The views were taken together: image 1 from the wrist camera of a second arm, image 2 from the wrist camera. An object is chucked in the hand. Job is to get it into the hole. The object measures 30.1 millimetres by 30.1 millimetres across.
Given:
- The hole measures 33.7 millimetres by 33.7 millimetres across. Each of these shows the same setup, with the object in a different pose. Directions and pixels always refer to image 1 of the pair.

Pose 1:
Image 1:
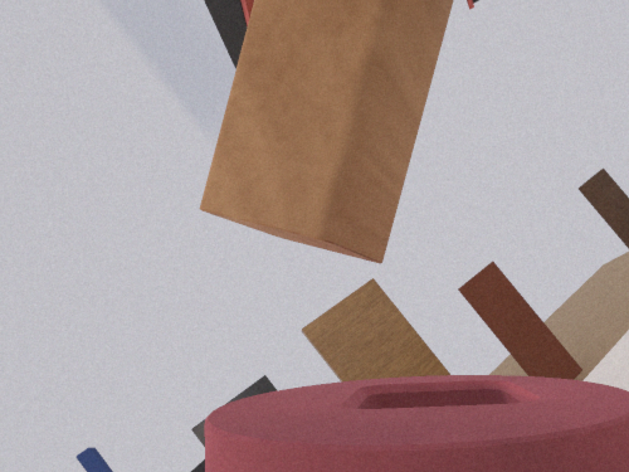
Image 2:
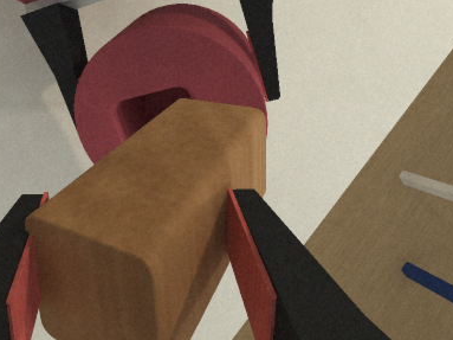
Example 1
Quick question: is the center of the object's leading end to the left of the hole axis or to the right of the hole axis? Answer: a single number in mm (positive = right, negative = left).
-28.6

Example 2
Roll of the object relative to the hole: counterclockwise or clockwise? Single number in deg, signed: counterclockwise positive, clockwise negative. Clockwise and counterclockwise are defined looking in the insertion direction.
-15

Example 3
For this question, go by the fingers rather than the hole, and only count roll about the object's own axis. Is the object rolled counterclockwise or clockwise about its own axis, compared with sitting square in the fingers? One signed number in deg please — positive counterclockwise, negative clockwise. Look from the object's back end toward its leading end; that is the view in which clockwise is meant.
+4

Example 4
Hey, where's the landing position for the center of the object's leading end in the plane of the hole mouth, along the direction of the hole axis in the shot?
[302, 400]

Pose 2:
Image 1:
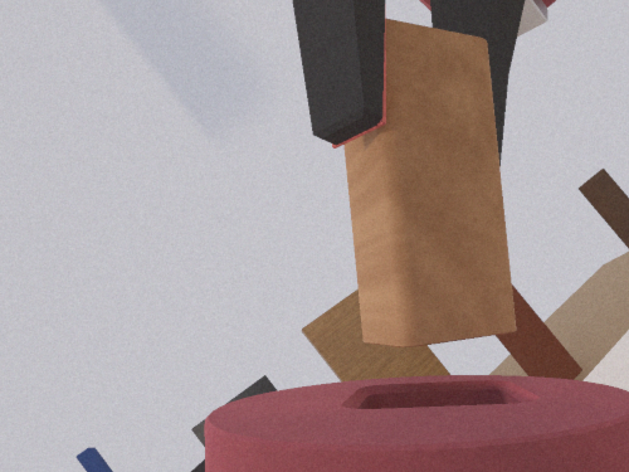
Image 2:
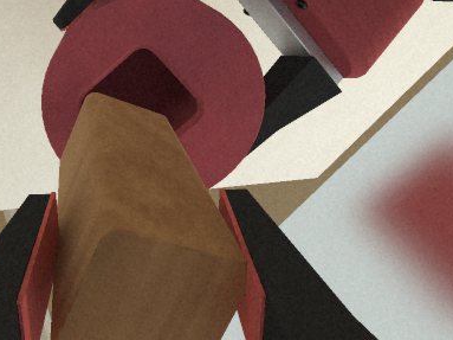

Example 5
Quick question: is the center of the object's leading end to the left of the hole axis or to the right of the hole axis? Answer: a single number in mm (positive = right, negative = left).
+0.2

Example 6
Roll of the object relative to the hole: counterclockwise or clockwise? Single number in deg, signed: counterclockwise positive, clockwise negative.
+26

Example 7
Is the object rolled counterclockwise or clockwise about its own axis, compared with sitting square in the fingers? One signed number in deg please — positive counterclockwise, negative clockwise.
-24

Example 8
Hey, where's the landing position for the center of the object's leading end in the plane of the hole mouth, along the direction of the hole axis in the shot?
[438, 385]
